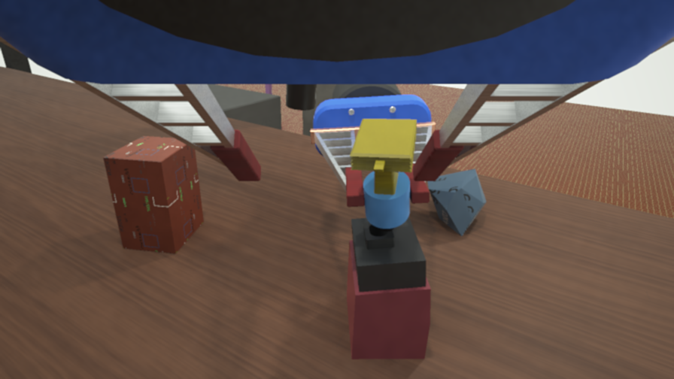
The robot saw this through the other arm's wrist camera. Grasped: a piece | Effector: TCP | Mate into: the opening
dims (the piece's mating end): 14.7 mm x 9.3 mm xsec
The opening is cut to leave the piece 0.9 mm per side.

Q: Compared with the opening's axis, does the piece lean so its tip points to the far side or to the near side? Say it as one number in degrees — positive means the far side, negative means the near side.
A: +12.8

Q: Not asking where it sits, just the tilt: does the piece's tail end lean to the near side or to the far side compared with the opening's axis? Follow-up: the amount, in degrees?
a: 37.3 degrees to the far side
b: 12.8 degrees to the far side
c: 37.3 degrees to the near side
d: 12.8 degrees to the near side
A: d

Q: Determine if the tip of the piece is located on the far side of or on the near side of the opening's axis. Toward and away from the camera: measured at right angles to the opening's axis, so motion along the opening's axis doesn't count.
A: Far side

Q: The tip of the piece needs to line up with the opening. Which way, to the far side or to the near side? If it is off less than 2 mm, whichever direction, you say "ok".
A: Near side

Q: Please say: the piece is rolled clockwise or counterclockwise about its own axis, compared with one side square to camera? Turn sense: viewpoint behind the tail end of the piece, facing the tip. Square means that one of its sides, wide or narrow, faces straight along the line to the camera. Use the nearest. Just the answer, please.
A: Clockwise

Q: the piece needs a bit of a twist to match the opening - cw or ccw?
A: ccw

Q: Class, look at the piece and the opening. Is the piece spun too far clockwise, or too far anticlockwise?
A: clockwise

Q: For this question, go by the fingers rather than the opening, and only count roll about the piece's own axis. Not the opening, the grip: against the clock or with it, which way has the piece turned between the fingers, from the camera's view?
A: with

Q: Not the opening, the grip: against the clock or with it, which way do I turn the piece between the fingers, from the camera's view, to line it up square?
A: against

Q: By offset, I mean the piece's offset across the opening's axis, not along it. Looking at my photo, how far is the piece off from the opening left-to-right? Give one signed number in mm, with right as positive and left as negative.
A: +6.1 mm
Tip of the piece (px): (387, 224)
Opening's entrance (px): (378, 229)
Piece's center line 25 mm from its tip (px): (386, 193)
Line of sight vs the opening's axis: 59.3 degrees
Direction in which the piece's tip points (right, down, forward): [0.10, 0.79, 0.61]
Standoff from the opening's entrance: 1.6 mm
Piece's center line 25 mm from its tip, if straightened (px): (386, 188)
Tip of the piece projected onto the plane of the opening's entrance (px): (387, 226)
